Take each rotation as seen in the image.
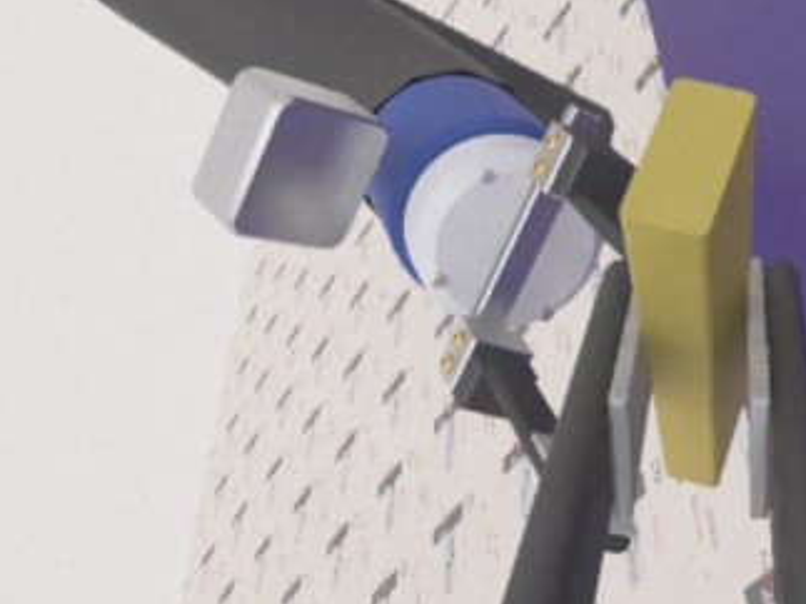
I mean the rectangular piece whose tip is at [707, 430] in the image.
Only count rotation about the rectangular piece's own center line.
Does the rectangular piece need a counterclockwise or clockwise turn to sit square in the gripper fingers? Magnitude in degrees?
15.9° counterclockwise
